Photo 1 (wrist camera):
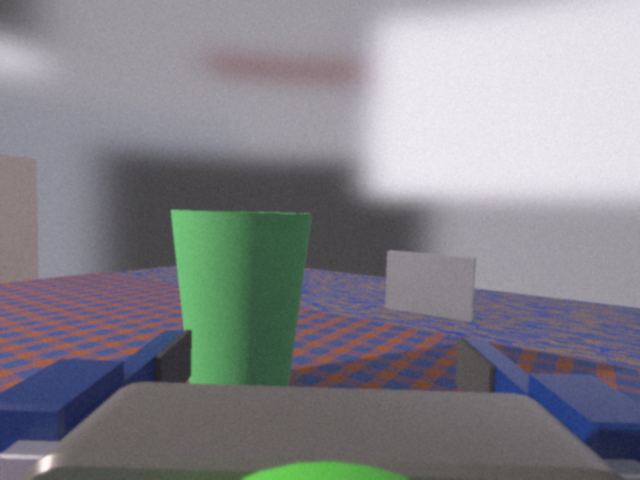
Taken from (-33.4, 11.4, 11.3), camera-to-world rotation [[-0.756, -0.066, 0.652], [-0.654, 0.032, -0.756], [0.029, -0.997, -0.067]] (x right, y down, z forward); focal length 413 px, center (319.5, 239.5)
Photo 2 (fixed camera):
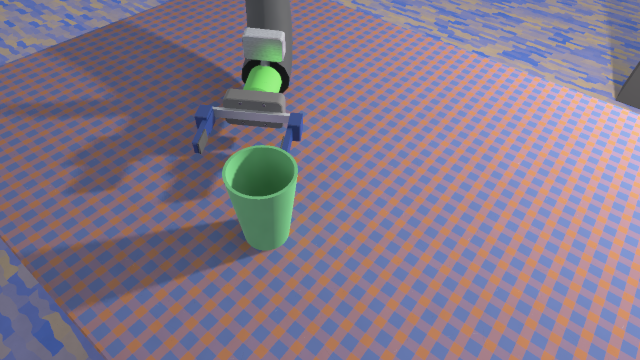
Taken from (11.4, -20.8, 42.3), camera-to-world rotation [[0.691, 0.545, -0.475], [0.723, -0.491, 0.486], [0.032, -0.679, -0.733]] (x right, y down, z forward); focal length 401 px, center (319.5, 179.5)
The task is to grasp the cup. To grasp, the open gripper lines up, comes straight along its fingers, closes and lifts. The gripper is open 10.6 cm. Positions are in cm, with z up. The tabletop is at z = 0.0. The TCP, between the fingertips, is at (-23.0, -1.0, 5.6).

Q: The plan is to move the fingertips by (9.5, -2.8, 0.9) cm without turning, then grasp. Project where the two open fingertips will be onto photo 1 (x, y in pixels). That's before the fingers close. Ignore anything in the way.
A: (145, 287) and (321, 293)

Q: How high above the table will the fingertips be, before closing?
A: 6.5 cm

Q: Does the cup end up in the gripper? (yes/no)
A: yes

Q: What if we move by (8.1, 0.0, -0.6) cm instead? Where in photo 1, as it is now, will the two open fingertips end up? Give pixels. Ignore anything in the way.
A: (106, 326) and (306, 333)

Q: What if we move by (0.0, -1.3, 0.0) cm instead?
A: (218, 345) and (468, 353)

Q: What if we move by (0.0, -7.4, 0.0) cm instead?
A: (314, 319) and (512, 325)

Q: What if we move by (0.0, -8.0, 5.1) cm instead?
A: (324, 224) and (521, 230)
